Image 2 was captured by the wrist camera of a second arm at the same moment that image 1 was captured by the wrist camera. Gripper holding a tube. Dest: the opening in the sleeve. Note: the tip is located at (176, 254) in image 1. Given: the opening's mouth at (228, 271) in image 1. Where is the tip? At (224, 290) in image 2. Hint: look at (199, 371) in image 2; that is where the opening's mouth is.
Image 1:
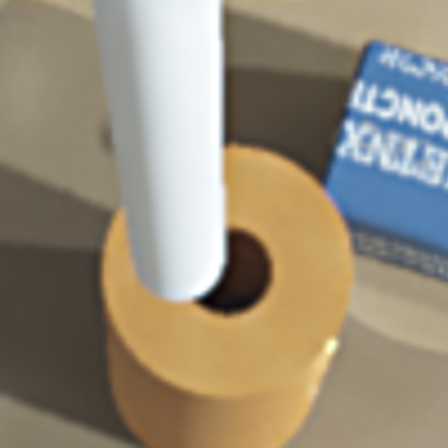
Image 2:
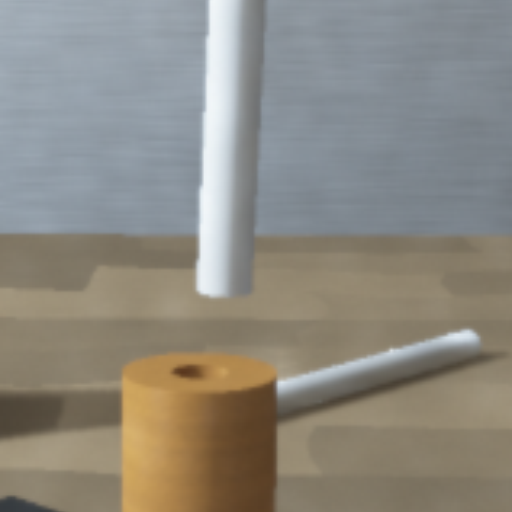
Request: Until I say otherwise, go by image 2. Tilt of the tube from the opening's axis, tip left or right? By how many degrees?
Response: Left, 2 degrees

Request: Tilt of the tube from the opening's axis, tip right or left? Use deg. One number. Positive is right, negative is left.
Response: -2

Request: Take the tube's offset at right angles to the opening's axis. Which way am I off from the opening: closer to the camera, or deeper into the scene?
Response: Deeper into the scene.

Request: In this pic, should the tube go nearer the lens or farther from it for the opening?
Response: Nearer

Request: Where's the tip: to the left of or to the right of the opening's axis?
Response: Right

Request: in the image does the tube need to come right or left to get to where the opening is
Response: left

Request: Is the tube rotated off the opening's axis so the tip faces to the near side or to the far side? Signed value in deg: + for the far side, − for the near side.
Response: 0
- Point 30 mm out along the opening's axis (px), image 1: (240, 188)
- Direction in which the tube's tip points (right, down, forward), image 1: [0.03, 0.03, 1.00]
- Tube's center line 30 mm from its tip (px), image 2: (236, 41)
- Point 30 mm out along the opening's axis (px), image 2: (200, 123)
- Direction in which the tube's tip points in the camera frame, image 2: [-0.03, 0.98, 0.20]
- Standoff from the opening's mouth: 9.4 mm
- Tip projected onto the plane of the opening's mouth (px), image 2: (224, 366)
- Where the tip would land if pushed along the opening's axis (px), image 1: (174, 278)

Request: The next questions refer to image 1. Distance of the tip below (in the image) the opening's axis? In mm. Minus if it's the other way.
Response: 0.5
